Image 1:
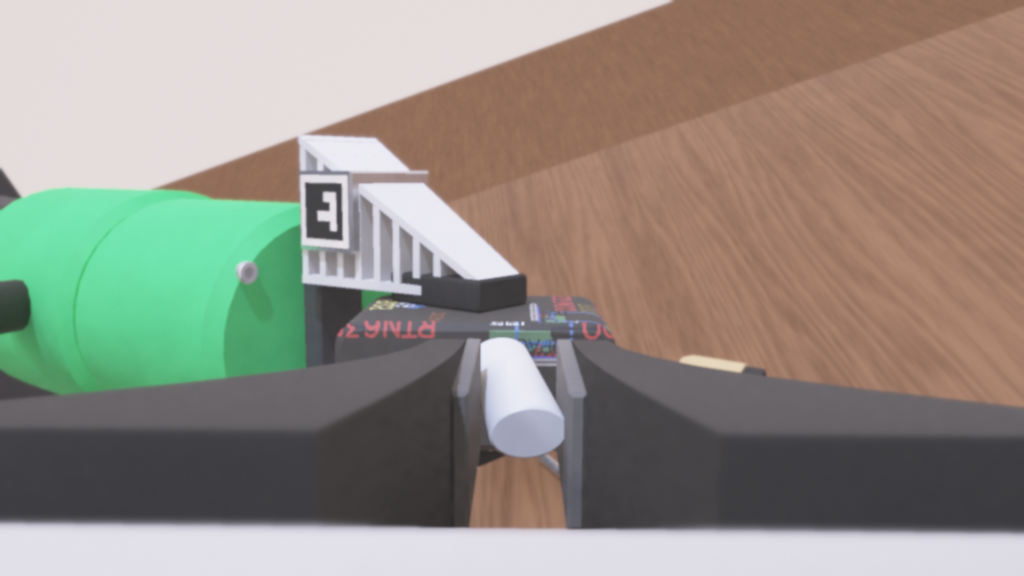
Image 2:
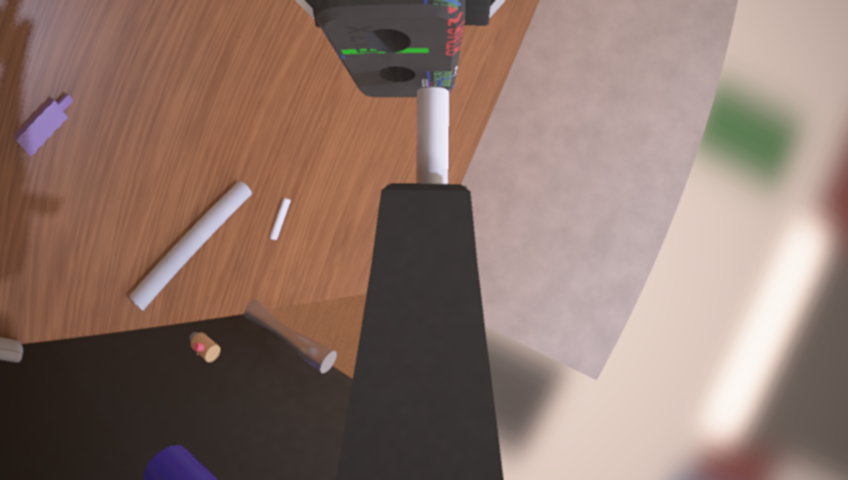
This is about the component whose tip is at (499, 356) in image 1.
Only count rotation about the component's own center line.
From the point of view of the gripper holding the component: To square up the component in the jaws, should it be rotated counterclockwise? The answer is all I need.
no
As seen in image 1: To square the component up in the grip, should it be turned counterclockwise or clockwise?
clockwise
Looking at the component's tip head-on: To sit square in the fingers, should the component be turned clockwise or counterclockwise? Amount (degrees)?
counterclockwise, 5°
